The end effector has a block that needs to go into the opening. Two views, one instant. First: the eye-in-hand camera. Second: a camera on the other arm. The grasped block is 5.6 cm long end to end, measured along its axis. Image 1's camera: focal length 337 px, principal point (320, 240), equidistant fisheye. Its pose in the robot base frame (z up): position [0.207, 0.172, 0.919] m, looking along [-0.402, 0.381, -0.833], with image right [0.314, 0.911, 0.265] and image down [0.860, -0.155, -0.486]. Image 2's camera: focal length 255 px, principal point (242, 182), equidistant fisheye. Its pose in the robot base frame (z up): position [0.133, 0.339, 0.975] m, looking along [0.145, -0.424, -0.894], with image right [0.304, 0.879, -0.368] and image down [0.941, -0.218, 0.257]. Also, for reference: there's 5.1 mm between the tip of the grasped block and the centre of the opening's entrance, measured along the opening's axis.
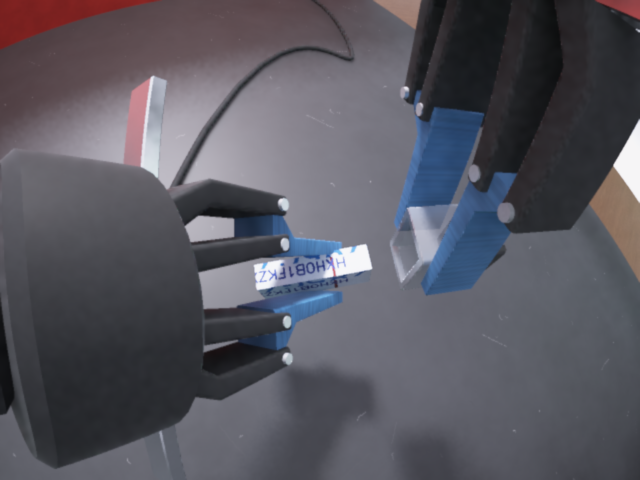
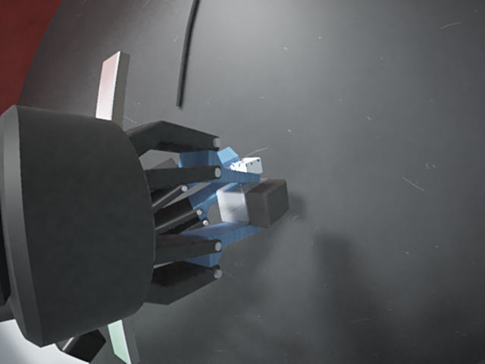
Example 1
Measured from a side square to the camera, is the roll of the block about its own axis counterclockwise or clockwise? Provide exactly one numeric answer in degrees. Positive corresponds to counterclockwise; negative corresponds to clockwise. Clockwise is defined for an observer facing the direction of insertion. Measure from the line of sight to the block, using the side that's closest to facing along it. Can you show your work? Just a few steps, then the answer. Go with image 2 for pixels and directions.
Across its leading end, its midline runs from (252, 160) to (255, 175)
Square to the camera, that would run from (254, 160) to (254, 175)
So it's rolled about 15° clockwise
Answer: -15
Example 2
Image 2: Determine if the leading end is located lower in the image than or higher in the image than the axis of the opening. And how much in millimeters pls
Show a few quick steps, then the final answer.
Leading end at (254, 167), opening at (232, 199)
Gap along the axis ≈ 5.1 mm
Pushed straight in, it lands at (259, 167)
Its miss has a component of 32.0 px up in the image
Scale that way ≈ 1.29 px/mm
Offset = 32.0 / 1.29 = 24.8 mm
Answer: 24.8 mm higher
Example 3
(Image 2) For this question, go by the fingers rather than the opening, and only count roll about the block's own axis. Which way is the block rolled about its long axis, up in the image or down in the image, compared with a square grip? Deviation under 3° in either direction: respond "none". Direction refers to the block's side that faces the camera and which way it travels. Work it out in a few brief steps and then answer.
Across its leading end, its midline runs from (252, 160) to (255, 175)
Square in the fingers, that would run from (250, 161) to (257, 173)
So it's rolled about 24° up in the image
Answer: Up
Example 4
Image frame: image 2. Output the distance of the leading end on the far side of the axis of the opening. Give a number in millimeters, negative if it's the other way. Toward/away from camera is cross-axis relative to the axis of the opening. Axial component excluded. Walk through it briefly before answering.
Image 2: leading end at (254, 167), opening at (232, 199)
Image 1: leading end at (367, 263), opening at (404, 251)
Let g be the gap along the axis, d the offset away from image 2's camera, and s the offset downward in image 2
s ≈ -24.8 mm
In image 2 it looks -16.2 mm out along the axis: 0.79 g - 0.61 d - 0.05 s = -16.2
In image 1 it looks 19.3 mm out along the axis: 0.94 g + 0.26 d - 0.22 s = 19.3
Solving: g = 5.0 mm, d = 35.1 mm
Answer: 35.1
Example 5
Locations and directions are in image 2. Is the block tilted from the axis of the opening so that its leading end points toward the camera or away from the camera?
Toward
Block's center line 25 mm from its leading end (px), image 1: (320, 272)
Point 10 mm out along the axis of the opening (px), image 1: (380, 254)
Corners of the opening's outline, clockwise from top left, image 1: (407, 223), (416, 257), (401, 277), (394, 247)
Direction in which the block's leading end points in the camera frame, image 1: [0.98, -0.18, 0.00]
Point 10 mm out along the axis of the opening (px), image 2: (221, 198)
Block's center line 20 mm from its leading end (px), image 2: (237, 167)
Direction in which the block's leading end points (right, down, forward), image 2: [0.73, 0.03, -0.69]
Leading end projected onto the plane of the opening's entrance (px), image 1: (377, 262)
